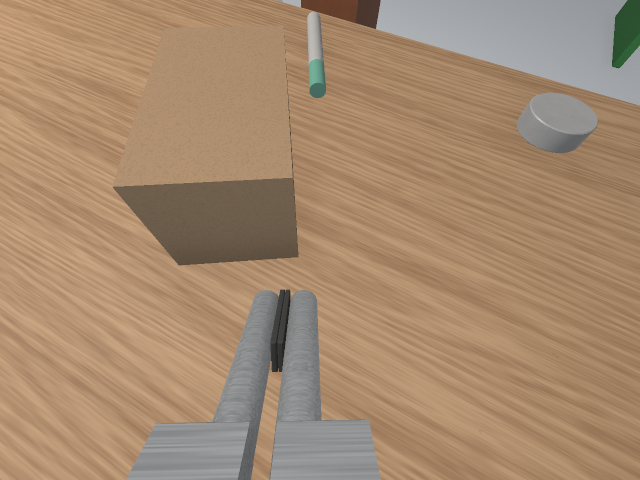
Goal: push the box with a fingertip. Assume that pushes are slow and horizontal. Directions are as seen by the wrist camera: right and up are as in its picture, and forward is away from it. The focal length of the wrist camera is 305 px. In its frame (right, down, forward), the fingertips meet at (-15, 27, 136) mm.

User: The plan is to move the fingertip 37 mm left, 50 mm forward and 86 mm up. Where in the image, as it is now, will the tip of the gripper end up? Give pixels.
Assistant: (234, 143)

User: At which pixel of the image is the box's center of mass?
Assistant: (232, 143)

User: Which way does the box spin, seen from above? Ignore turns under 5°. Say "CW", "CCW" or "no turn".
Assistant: no turn
